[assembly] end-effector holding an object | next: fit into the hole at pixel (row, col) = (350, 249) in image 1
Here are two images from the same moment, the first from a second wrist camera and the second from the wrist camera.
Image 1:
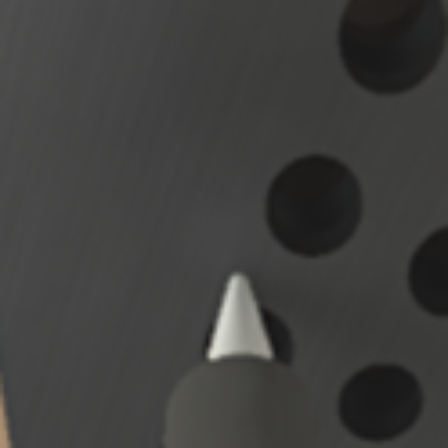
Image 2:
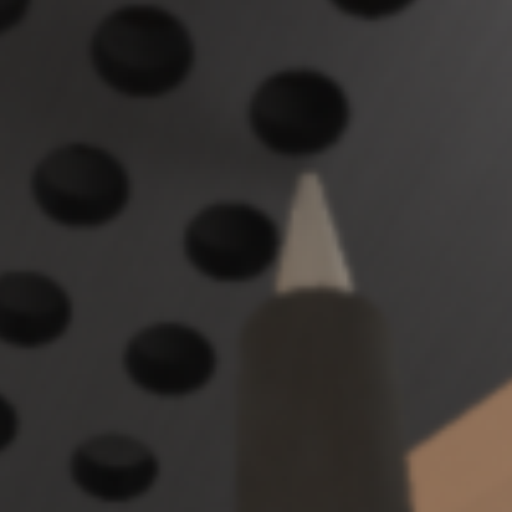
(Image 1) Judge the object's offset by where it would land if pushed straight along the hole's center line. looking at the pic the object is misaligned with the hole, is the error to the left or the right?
to the left

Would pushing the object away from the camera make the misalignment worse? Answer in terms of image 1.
No
